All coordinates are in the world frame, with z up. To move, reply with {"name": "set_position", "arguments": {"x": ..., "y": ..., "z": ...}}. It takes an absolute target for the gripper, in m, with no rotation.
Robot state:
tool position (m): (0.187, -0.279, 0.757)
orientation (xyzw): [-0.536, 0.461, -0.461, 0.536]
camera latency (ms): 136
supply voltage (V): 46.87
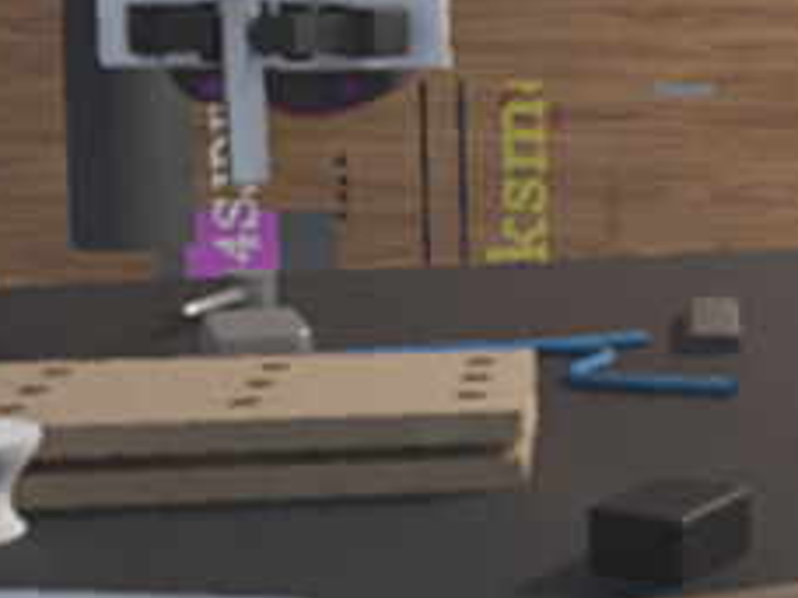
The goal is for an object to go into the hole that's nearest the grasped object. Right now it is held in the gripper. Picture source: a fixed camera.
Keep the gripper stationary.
{"name": "set_position", "arguments": {"x": 0.187, "y": -0.279, "z": 0.757}}
